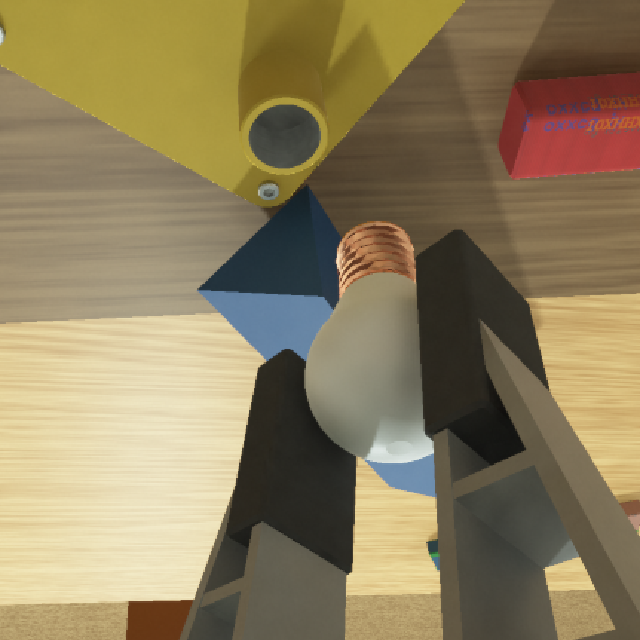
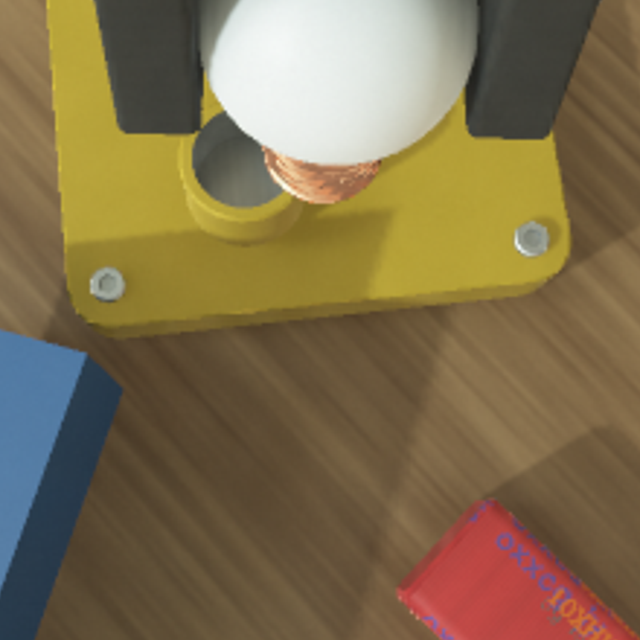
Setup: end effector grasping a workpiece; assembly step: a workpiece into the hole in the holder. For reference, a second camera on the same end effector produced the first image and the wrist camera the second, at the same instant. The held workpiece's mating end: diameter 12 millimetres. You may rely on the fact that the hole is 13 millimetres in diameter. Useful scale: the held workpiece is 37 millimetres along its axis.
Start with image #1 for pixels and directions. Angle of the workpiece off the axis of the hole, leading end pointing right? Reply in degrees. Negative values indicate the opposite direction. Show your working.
Leading end at (374, 250)
30 mm back along its center line: (393, 403)
If it were straight, that would be at (408, 412)
The difference has a component of 13.9 px left
At about 7.9 px/mm, that's 13.9 / 7.9 = 1.8 mm
Its back end leans asin(1.8 / 30) = 3° that way, so its leading end points right
So: 3
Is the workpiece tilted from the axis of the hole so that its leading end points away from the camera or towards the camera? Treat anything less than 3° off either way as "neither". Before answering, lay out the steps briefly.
If it were straight, the workpiece would be seen about 45° from end-on
It's seen about 40° from end-on
Its back end leans 45 - 40 = 5° towards the camera, so its leading end points away from the camera
So: Away
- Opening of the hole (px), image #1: (284, 137)
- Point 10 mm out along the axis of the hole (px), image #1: (289, 173)
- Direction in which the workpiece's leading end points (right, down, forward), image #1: [-0.01, -0.79, 0.62]
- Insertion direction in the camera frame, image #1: [-0.08, -0.83, 0.55]
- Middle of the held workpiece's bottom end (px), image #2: (323, 149)
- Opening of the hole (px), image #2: (244, 157)
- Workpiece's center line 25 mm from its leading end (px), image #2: (336, 29)
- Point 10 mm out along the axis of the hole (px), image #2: (242, 132)
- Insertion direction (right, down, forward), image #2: [0.00, 0.25, 0.97]
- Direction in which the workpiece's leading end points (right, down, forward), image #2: [0.00, 0.35, 0.94]
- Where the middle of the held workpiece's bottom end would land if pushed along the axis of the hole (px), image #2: (312, 221)
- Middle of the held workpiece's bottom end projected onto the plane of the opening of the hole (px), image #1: (349, 133)
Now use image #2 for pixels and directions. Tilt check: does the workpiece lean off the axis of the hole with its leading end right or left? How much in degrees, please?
0°
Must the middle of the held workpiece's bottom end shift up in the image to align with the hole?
Yes
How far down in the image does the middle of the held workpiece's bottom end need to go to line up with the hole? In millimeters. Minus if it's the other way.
-8.2
